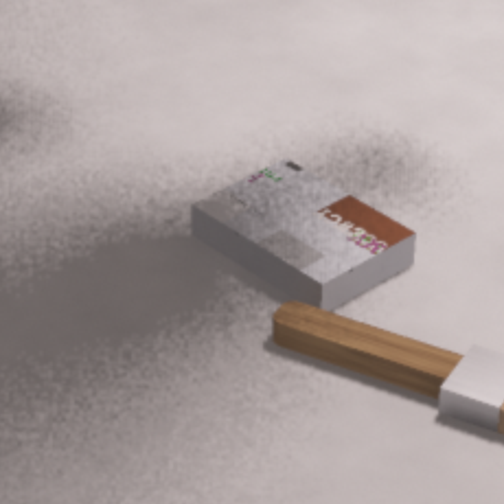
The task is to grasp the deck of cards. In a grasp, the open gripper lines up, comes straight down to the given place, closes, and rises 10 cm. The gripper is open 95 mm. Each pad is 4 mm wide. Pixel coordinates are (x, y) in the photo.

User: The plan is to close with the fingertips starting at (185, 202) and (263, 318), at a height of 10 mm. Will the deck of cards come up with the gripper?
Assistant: No.
